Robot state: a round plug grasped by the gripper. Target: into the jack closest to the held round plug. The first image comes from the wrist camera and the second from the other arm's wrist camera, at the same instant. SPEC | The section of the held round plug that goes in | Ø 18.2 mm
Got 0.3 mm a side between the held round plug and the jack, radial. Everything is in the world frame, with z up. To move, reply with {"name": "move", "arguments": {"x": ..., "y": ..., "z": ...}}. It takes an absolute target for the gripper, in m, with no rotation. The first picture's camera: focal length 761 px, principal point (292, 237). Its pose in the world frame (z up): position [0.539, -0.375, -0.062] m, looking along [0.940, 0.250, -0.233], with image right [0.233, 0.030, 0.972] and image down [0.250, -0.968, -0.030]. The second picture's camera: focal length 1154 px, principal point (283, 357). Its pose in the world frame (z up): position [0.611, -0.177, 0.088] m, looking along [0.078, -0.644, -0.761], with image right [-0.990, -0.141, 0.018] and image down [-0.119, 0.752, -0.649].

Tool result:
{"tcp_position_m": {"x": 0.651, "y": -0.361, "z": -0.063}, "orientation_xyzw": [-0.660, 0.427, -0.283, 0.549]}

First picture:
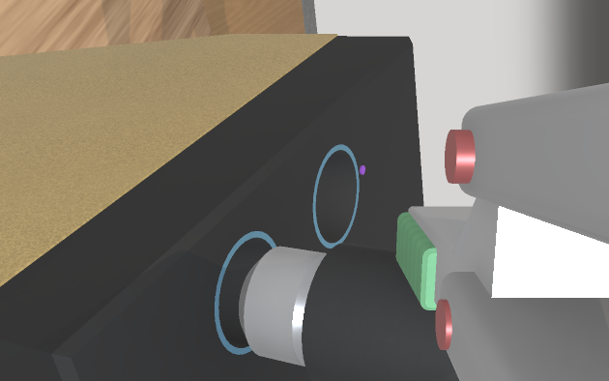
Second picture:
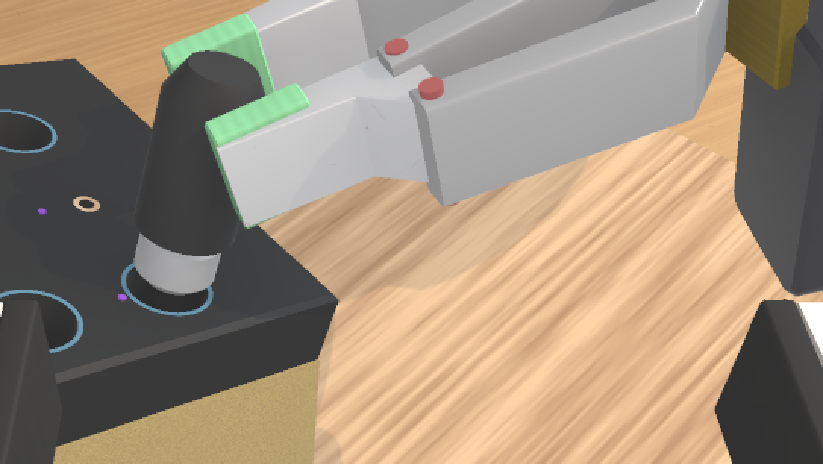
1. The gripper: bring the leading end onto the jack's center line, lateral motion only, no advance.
{"name": "move", "arguments": {"x": 0.652, "y": -0.360, "z": -0.063}}
